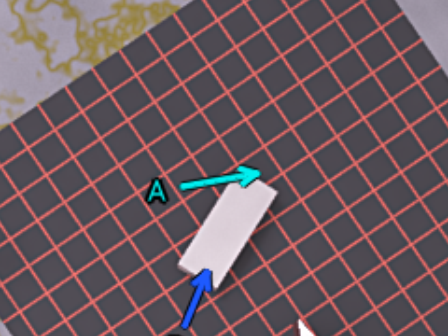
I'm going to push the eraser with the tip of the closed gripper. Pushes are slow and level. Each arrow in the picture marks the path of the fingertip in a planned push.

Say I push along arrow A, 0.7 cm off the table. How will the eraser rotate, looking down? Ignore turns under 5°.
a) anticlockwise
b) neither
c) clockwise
c
